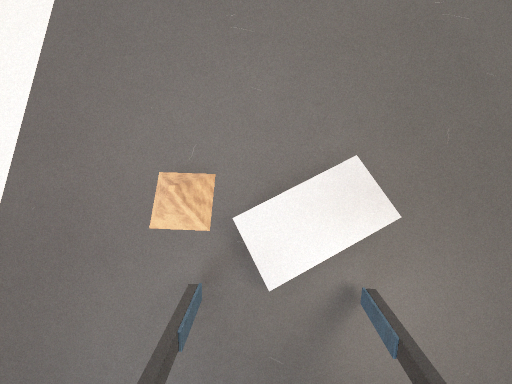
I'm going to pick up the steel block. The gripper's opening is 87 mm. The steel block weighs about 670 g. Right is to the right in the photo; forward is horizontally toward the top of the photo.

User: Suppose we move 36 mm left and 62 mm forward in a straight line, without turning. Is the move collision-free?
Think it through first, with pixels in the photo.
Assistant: Path of the gripper's tip: (280, 293) to (219, 187)
Height above the table: 11 mm to 11 mm
After 22 mm, a finger hits the steel block at (337, 251).
Answer: No.
